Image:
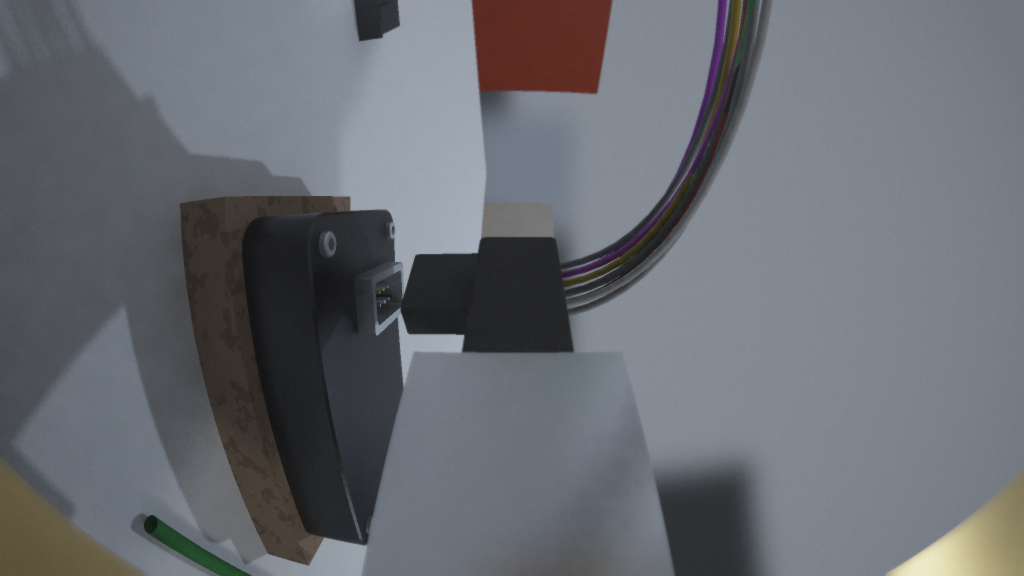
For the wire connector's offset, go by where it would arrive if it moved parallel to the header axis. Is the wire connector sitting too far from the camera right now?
No
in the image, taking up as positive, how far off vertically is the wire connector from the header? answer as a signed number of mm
+0.7 mm
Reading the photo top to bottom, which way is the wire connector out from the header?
Toward the top
